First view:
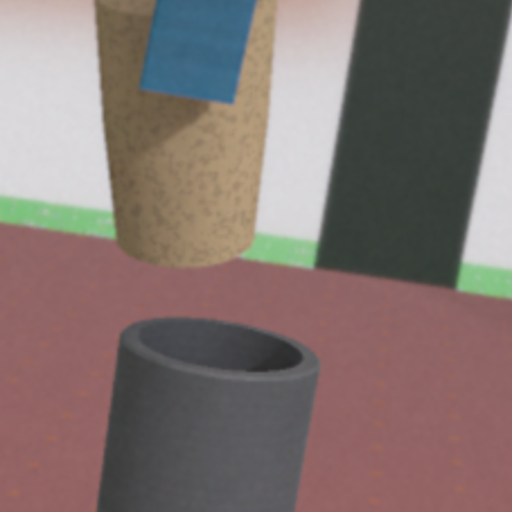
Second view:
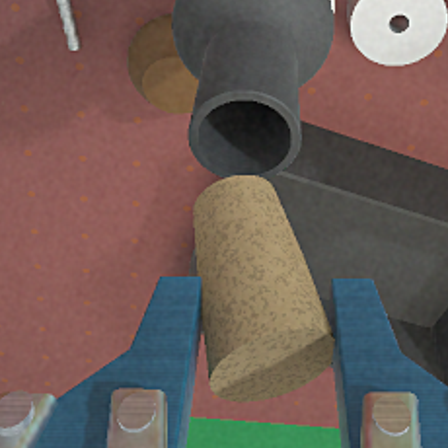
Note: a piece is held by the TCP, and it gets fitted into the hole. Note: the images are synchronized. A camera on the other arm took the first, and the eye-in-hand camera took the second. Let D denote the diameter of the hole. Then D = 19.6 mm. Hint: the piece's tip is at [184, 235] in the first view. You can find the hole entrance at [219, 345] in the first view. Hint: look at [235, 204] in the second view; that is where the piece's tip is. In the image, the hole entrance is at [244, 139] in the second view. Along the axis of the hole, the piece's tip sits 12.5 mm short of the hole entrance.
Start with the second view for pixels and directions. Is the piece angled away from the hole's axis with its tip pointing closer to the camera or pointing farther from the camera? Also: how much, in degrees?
closer, 6°
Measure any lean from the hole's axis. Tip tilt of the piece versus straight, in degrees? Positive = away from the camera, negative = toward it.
-6°
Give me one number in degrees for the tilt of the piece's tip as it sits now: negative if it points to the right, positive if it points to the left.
+15°
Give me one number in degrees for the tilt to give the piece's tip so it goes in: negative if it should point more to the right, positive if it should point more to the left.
-15°
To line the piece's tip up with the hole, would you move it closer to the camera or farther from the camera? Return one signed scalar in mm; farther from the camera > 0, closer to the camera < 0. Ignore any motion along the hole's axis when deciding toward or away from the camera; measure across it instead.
-6.0
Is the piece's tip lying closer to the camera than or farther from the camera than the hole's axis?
farther
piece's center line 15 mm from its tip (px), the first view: [184, 119]
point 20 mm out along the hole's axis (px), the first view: [244, 182]
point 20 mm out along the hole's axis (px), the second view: [239, 210]
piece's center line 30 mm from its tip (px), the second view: [273, 362]
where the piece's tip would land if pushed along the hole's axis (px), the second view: [238, 161]
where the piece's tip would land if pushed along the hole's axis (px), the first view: [170, 335]
